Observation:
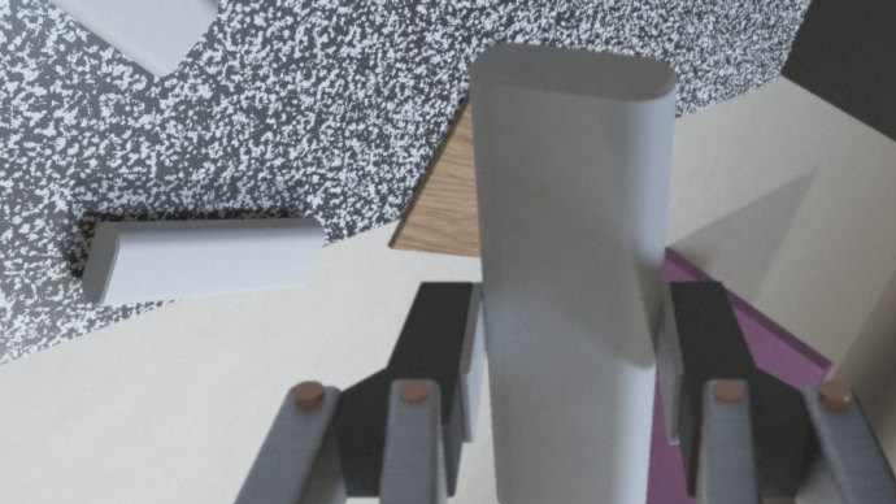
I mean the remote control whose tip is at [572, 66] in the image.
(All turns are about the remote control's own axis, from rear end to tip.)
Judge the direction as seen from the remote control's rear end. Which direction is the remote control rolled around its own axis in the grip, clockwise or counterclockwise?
Counterclockwise

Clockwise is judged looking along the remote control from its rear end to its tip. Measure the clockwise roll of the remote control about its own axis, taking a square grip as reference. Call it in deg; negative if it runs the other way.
-16
